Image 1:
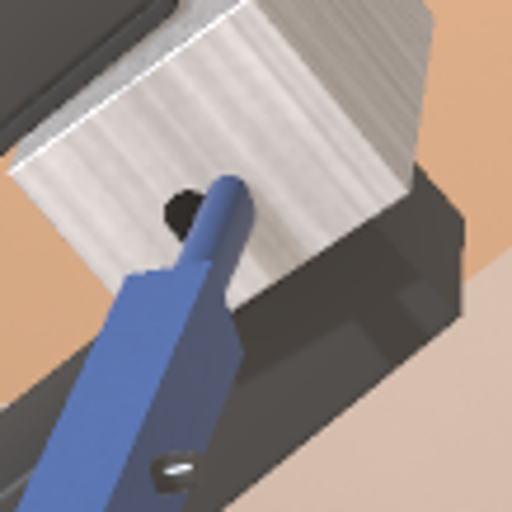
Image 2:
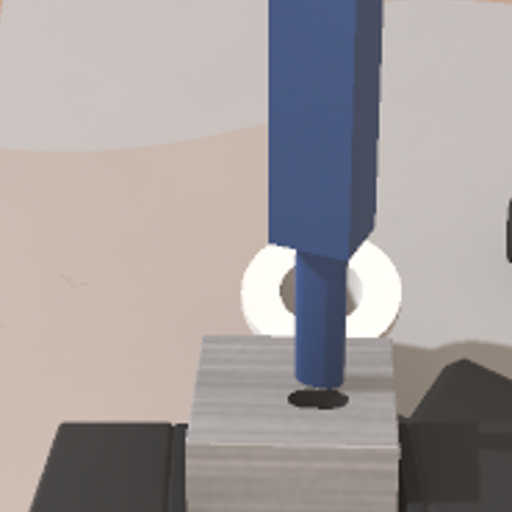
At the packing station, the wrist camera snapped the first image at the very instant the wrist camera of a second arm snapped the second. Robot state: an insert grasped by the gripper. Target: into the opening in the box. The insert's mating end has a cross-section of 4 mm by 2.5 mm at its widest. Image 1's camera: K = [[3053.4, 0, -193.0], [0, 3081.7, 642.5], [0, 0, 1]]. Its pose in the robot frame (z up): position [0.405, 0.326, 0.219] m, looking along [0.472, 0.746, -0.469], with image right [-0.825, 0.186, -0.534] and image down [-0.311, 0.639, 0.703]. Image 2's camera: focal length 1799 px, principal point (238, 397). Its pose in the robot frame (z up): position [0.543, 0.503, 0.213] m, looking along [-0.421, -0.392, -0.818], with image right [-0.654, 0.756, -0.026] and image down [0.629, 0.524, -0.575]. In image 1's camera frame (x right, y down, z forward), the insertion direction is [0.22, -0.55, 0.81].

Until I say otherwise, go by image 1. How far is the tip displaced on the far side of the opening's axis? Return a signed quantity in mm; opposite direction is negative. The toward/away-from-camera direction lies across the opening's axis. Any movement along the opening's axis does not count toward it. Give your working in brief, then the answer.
Image 1: tip at (233, 202), opening at (197, 223)
Image 2: tip at (319, 378), opening at (318, 399)
Let g be the gap along the axis, d the offset away from image 1's camera, and s the offset to the right in image 1
s ≈ 1.8 mm
In image 1 it looks -1.8 mm out along the axis: 0.45 g + 0.89 d - 0.01 s = -1.8
In image 2 it looks 1.6 mm out along the axis: 0.89 g - 0.35 d + 0.28 s = 1.6
Solving: g = 0.4 mm, d = -2.2 mm
Answer: -2.2

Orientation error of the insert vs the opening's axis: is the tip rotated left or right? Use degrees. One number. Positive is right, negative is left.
5

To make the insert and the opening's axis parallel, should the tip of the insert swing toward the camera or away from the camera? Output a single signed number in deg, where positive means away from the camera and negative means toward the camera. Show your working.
If it were straight, the insert would be seen about 26° from end-on
It's seen about 33° from end-on
Its back end leans 33 - 26 = 7° away from the camera, so its tip points toward the camera
Answer: 7

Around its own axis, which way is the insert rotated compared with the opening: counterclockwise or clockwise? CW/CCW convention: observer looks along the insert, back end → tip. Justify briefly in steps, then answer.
Across its tip, its midline runs from (214, 205) to (253, 198)
Matched to the opening, that would run from (217, 212) to (249, 192)
So it's rolled about 22° clockwise
Answer: clockwise
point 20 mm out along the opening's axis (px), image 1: (155, 381)
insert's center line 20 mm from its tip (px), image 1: (154, 384)
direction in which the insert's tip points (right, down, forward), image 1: [0.32, -0.61, 0.73]
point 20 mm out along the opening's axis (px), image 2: (323, 147)
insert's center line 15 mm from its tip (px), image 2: (322, 207)
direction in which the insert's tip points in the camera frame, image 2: [0.01, 0.82, 0.57]
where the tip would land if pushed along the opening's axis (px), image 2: (319, 382)
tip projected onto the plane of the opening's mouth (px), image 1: (234, 199)
